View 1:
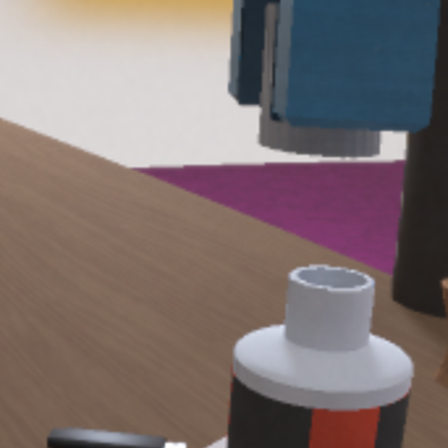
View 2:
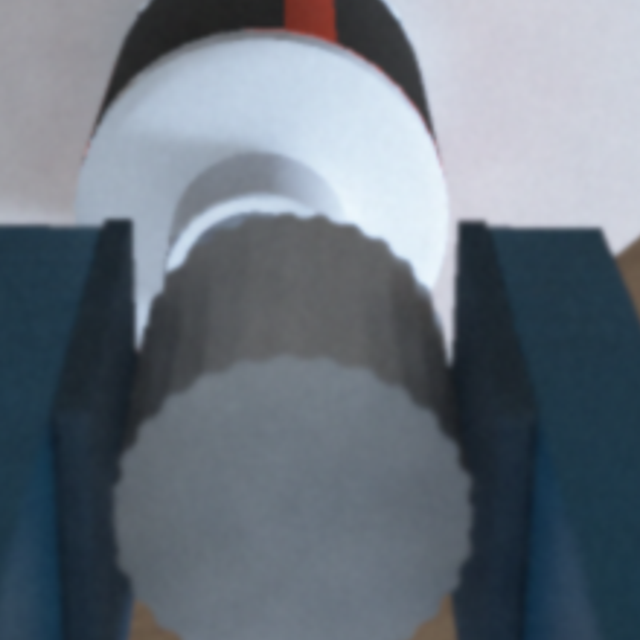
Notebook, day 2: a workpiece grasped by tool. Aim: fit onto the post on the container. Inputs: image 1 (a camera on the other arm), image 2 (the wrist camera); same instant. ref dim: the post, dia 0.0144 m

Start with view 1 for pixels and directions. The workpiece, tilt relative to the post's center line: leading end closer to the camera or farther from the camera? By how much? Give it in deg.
0.0°
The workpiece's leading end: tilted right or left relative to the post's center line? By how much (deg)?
0.0°
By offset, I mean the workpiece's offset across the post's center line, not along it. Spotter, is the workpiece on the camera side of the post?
No
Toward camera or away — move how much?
1.5 mm toward the camera.
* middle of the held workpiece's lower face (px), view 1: (318, 147)
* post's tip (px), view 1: (332, 277)
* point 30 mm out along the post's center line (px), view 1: (348, 95)
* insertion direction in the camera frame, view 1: [-0.05, 0.95, 0.32]
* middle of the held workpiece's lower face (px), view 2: (293, 356)
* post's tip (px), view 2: (257, 285)
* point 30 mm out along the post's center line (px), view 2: (247, 465)
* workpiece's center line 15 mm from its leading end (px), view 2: (292, 460)
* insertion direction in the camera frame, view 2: [0.03, -0.44, 0.90]
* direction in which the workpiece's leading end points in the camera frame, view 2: [0.03, -0.44, 0.90]
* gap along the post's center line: 21.0 mm
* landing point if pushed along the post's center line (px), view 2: (293, 244)
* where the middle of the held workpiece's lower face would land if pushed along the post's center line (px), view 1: (308, 272)
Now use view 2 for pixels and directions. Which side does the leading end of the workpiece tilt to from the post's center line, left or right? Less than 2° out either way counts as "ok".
ok
